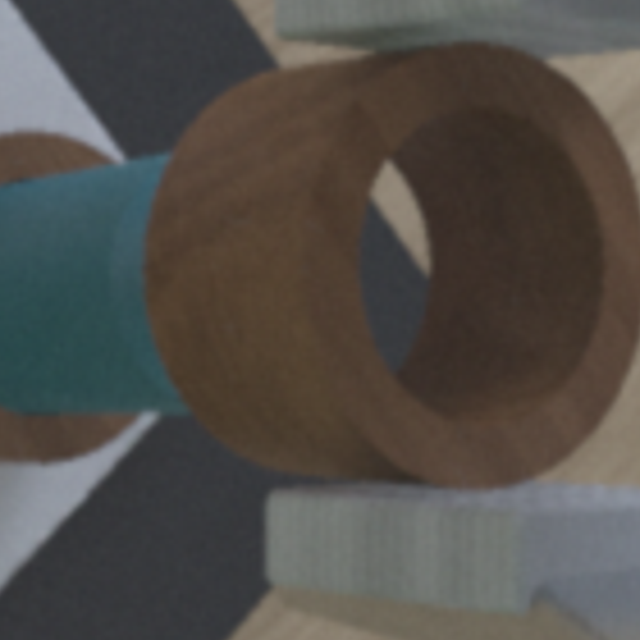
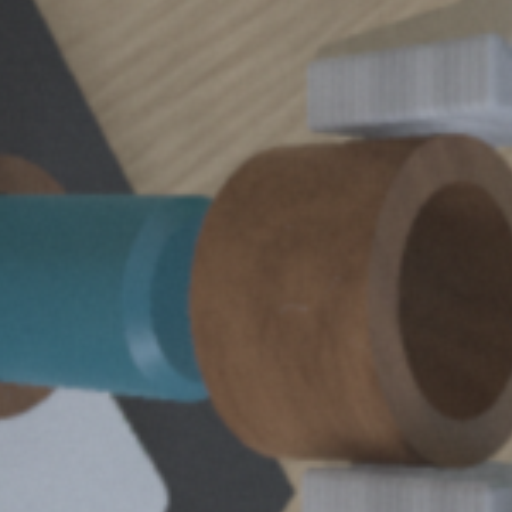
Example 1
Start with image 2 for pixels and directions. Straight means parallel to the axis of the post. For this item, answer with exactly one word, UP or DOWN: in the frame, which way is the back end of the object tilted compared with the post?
UP

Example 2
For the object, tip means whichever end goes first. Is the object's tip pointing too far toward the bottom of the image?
Yes
